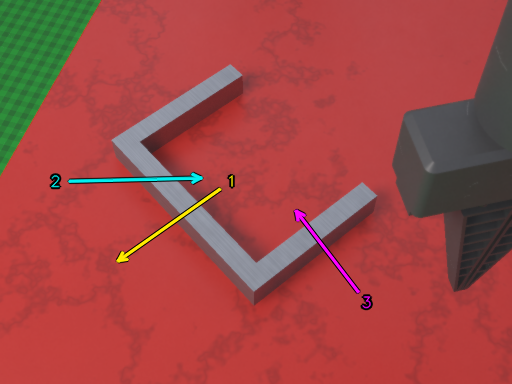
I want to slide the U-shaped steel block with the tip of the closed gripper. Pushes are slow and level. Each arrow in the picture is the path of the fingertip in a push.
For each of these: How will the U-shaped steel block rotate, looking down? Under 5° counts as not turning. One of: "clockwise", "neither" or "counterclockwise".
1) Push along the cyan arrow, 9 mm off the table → clockwise
